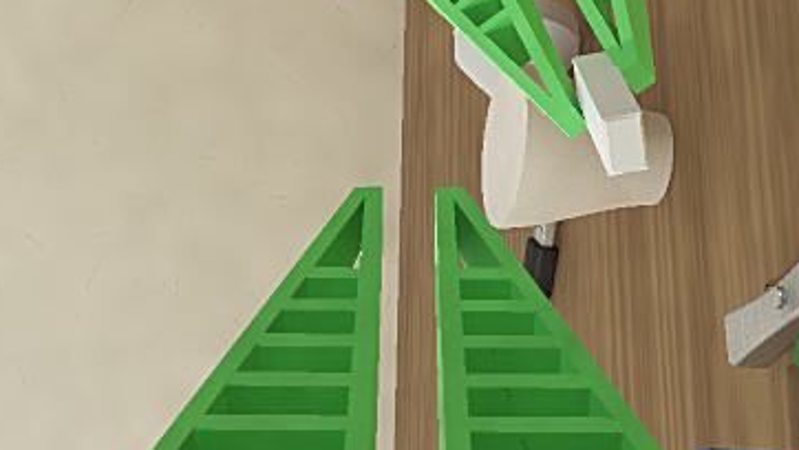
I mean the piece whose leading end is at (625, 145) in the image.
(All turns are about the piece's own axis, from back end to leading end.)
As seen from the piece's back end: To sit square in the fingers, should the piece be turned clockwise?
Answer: Yes
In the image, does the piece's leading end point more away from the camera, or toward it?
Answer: Toward
